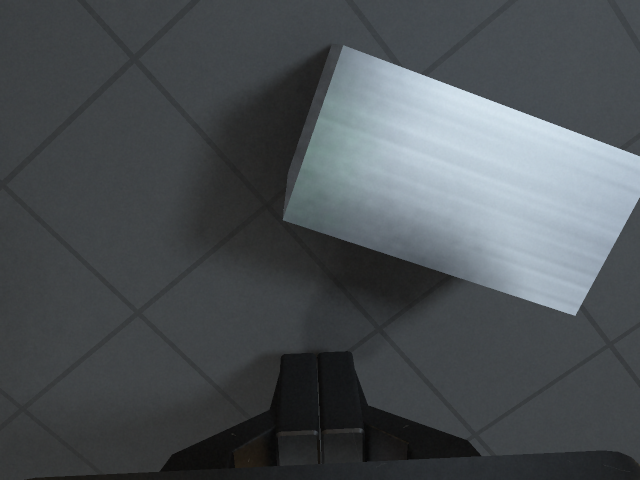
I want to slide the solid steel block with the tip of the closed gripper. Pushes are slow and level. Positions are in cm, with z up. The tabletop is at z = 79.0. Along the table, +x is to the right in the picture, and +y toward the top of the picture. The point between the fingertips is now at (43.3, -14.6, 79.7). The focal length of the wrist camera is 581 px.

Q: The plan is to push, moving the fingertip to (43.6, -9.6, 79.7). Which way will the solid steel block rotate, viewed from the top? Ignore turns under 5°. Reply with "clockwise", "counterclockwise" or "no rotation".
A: clockwise
